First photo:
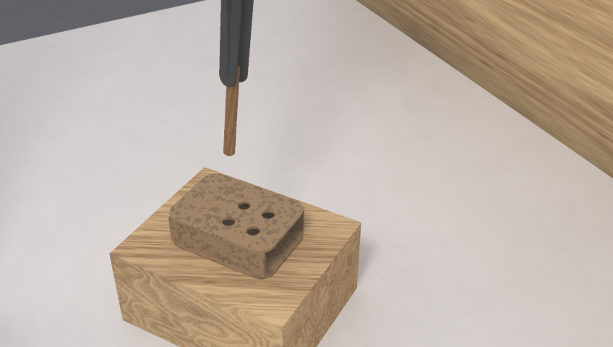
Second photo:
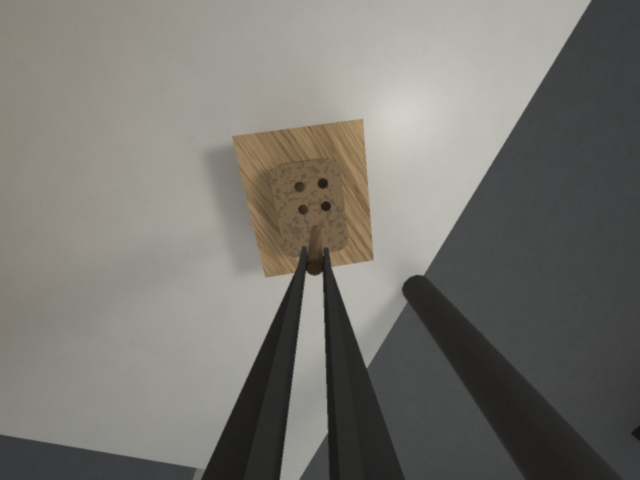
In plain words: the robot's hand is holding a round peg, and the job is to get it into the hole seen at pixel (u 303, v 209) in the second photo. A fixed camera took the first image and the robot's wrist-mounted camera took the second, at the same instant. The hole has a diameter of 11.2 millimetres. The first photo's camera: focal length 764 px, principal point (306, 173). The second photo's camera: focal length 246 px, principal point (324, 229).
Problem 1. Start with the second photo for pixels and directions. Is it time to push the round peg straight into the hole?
Not yet. Swing the round peg's rear end 3.7° to the right and 4.0° toward the bottom of the picture, pivoting on its tip. Move the round peg 10 mm to the left and 4 mm toward the top of the picture. Then push it straight in.
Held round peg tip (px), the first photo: (229, 153)
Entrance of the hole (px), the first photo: (244, 205)
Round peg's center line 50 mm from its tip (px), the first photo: (231, 100)
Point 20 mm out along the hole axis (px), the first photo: (243, 187)
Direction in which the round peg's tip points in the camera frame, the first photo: [-0.10, 0.80, 0.59]
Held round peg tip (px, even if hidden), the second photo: (316, 230)
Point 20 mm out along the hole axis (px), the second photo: (303, 214)
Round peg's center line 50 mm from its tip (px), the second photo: (315, 248)
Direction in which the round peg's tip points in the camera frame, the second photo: [-0.02, -0.24, 0.97]
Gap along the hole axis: 59 mm
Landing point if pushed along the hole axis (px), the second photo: (313, 213)
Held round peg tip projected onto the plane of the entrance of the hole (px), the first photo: (232, 209)
